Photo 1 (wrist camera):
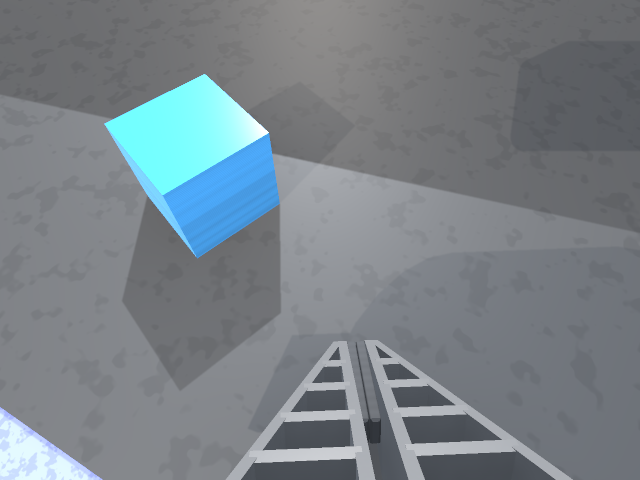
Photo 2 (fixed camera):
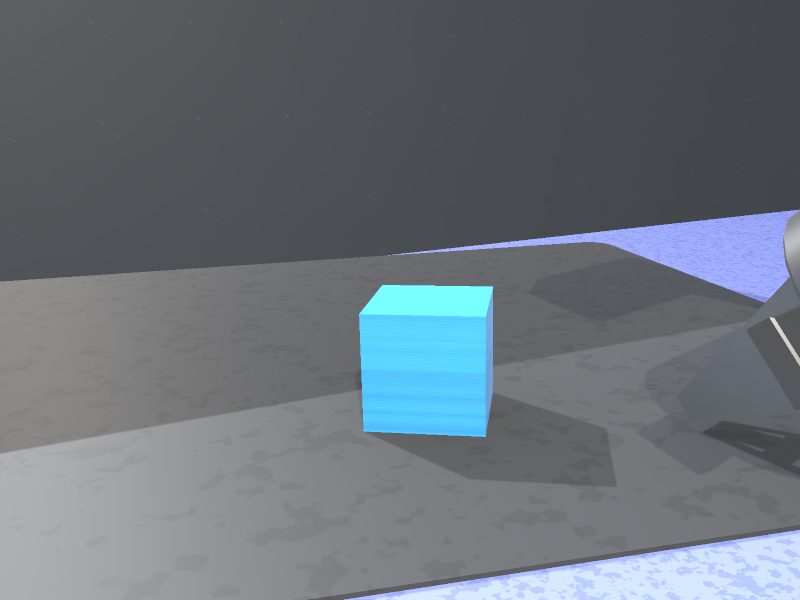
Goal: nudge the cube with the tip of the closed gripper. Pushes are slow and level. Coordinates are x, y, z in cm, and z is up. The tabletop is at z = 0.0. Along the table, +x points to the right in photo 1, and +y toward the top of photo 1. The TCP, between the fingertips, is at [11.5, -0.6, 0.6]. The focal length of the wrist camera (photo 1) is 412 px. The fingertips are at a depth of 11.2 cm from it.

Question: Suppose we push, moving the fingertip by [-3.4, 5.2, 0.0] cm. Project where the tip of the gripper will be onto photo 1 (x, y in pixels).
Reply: [247, 196]

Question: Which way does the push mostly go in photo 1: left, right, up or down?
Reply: up

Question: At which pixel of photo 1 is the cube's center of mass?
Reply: [200, 167]

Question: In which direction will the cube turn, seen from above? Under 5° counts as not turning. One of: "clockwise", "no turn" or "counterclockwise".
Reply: counterclockwise

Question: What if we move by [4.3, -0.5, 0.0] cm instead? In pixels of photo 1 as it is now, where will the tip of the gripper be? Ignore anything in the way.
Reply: [518, 370]
